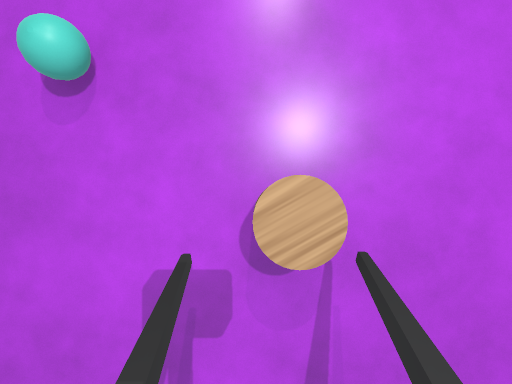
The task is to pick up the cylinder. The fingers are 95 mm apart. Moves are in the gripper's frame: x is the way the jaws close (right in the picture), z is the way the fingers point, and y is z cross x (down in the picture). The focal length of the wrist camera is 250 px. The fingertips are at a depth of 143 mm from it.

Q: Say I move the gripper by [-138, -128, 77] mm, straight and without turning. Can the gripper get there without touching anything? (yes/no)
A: no
